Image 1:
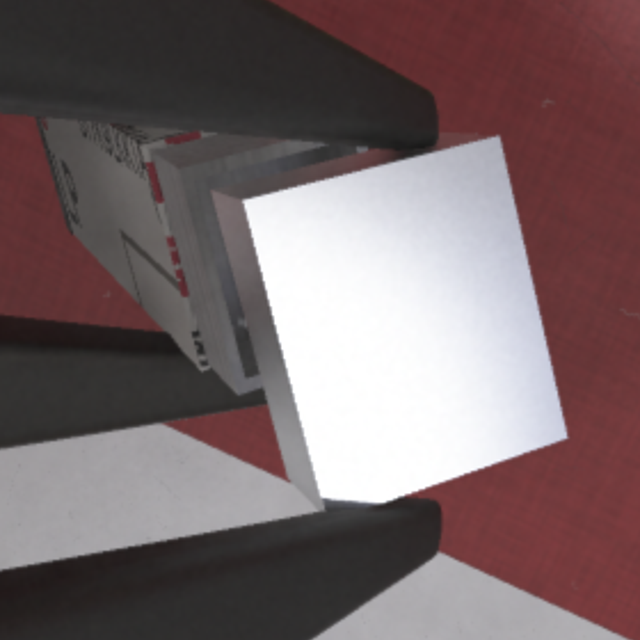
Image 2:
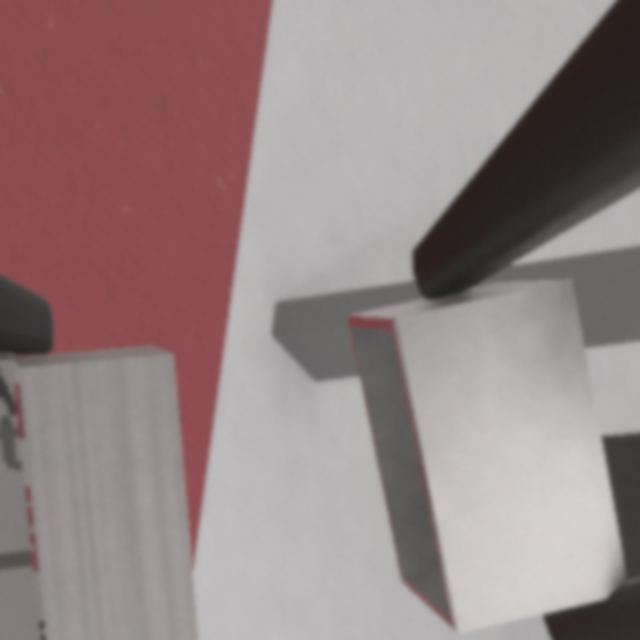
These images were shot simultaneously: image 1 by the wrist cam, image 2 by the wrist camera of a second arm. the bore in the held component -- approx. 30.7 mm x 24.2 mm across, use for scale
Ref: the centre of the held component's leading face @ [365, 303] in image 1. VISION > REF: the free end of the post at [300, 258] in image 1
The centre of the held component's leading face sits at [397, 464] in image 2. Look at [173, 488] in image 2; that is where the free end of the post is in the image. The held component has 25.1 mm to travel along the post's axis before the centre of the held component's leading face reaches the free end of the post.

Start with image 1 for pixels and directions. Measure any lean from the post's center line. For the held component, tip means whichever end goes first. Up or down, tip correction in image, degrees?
Up 7°
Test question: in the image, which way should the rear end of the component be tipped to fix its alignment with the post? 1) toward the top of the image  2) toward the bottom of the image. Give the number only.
2
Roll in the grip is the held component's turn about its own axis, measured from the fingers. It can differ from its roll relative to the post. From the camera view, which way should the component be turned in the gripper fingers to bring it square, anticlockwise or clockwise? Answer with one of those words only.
clockwise
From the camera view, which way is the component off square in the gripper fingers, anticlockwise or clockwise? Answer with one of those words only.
anticlockwise
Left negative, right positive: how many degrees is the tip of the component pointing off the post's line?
4°
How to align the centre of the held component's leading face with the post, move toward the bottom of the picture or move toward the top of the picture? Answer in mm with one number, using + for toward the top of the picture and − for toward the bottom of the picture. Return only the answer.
0.0
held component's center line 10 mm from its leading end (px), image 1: [390, 314]
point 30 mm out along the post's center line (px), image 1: [382, 313]
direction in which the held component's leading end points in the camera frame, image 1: [-0.43, -0.11, 0.90]
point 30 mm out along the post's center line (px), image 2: [439, 460]
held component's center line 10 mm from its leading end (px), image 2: [483, 444]
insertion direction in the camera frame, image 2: [-0.98, 0.10, -0.16]
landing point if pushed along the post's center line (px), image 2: [173, 488]
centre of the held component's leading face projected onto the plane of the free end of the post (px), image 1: [298, 258]
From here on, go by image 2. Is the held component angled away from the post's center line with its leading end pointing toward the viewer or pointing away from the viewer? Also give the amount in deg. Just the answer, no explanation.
away, 4°
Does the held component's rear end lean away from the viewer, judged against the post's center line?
no
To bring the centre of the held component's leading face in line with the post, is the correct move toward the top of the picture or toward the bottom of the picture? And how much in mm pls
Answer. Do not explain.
0.0 mm
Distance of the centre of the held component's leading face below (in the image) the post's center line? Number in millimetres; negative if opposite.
0.0
